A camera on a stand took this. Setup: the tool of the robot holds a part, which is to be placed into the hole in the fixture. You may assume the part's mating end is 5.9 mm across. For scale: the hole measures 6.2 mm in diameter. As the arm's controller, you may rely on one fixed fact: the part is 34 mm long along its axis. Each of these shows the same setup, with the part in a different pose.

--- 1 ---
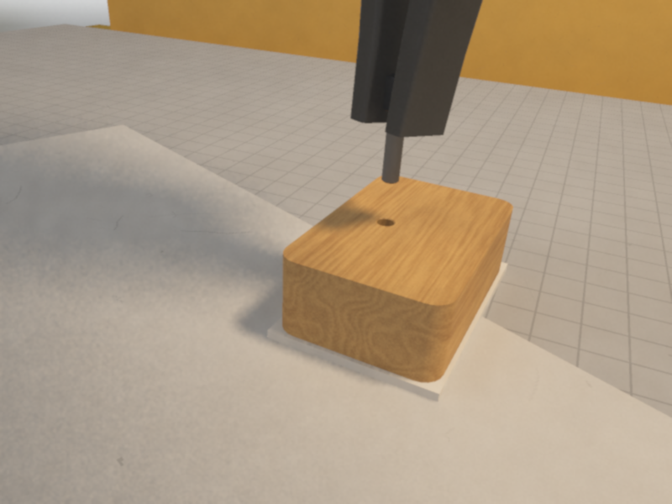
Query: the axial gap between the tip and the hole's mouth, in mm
15 mm

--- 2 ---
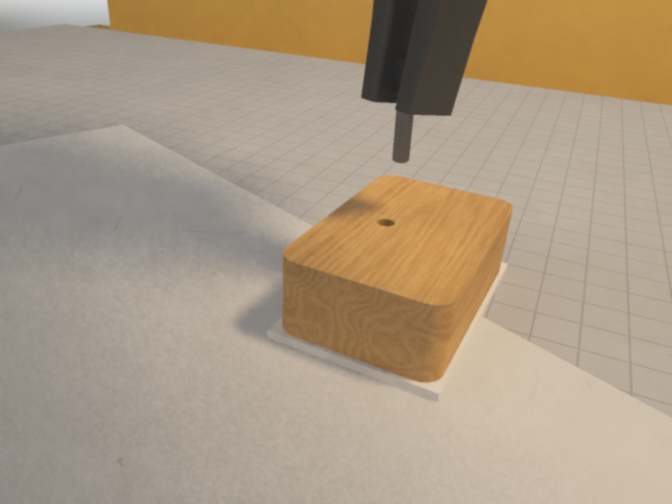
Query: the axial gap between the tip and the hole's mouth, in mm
20 mm

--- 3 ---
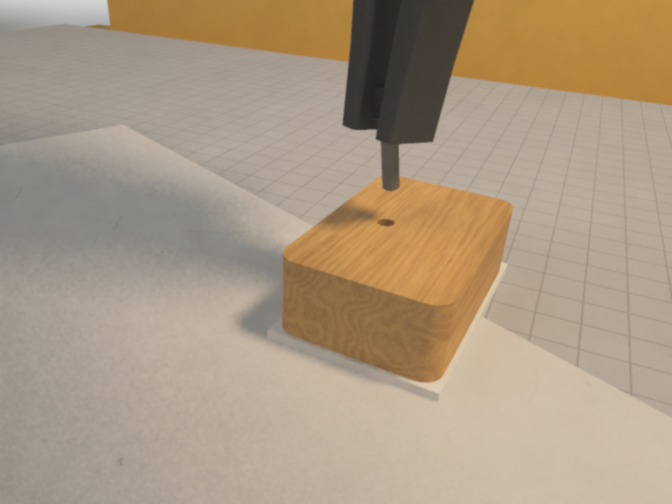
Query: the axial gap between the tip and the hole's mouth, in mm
12 mm
